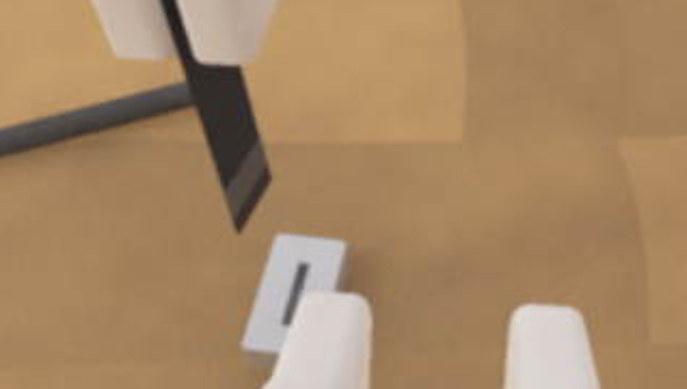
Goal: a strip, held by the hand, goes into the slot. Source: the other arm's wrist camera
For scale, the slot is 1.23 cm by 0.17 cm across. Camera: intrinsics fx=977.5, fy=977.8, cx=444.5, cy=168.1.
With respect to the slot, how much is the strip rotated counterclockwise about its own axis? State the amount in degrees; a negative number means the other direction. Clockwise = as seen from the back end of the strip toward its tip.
-11

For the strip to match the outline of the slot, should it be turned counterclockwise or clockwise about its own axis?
counterclockwise

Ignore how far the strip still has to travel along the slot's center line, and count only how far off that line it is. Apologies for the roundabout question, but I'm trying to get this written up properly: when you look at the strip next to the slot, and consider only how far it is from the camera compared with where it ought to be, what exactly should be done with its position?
Move it closer to the camera

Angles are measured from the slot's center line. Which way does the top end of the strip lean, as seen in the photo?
Left

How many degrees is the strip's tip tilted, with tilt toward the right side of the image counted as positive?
2°
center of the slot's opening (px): (295, 292)
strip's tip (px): (254, 205)
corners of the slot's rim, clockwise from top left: (299, 261), (309, 263), (291, 325), (281, 323)
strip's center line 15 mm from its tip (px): (234, 138)
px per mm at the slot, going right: 6.1
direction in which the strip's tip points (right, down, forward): [0.04, 0.65, 0.76]
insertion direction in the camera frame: [0.00, 0.65, 0.76]
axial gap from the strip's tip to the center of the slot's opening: 20.4 mm
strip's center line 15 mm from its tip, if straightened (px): (239, 139)
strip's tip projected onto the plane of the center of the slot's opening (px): (272, 281)
